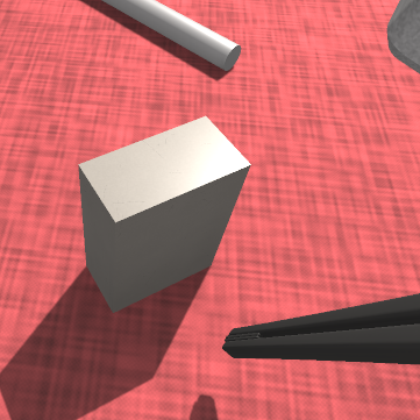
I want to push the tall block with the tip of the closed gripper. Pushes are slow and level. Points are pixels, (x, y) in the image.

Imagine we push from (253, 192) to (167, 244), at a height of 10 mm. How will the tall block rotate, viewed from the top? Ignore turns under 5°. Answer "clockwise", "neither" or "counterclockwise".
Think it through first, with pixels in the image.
In the image, it goes mostly left.
The center of mass is at (155, 223). Projected to the push's height, it's at (150, 254).
The push's line passes through the center of mass.
Pushing left, through the center of mass, slides it with almost no turn.
Answer: neither
